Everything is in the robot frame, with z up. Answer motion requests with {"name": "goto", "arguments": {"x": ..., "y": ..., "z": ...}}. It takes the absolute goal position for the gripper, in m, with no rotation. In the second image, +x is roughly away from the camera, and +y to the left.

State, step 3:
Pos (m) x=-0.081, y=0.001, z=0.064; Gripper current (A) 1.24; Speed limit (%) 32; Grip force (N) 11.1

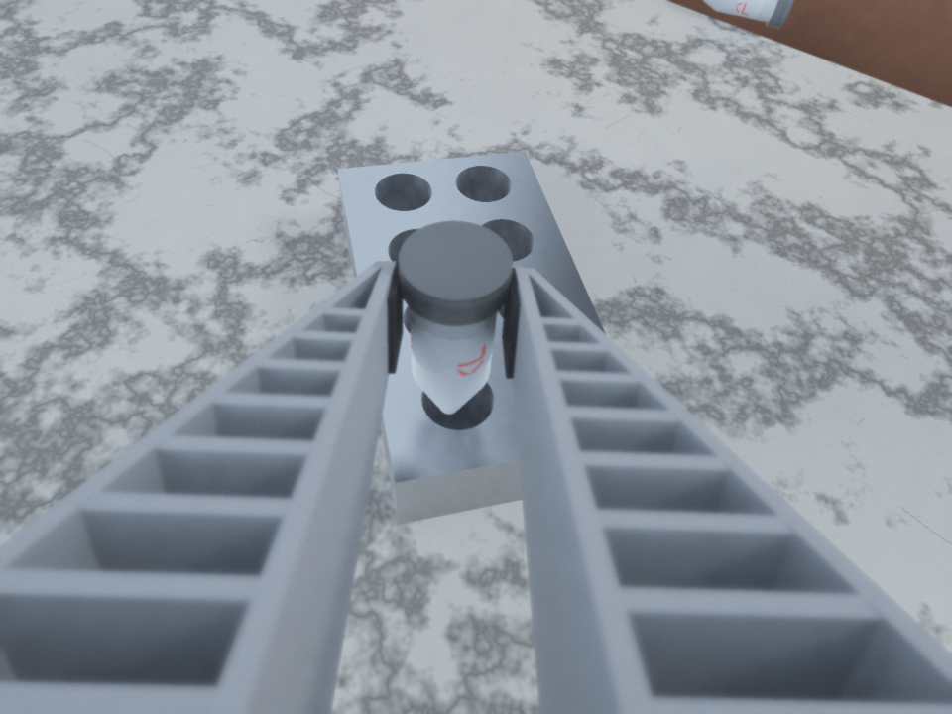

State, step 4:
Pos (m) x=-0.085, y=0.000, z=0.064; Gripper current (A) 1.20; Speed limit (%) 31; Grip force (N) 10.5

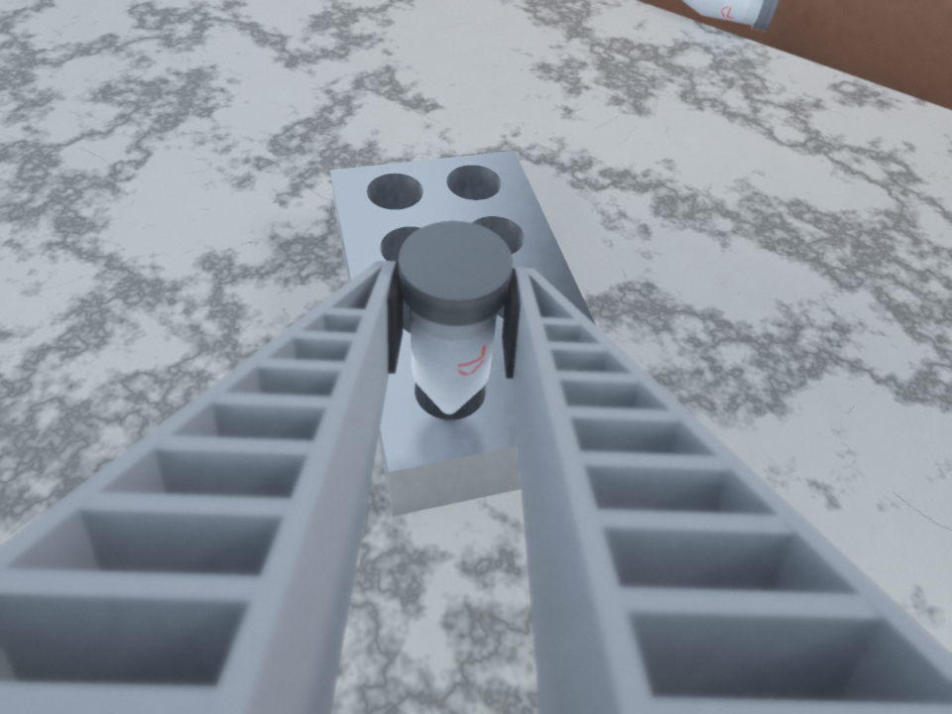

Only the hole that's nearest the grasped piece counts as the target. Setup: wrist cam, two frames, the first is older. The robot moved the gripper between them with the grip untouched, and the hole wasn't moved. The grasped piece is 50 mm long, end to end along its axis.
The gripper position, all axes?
x=-0.085, y=0.000, z=0.064
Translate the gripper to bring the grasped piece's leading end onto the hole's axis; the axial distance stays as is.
{"name": "goto", "arguments": {"x": -0.078, "y": -0.001, "z": 0.064}}
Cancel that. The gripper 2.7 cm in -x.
{"name": "goto", "arguments": {"x": -0.112, "y": 0.000, "z": 0.064}}
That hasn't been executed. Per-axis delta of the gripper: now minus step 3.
x=-0.004, y=-0.001, z=0.000
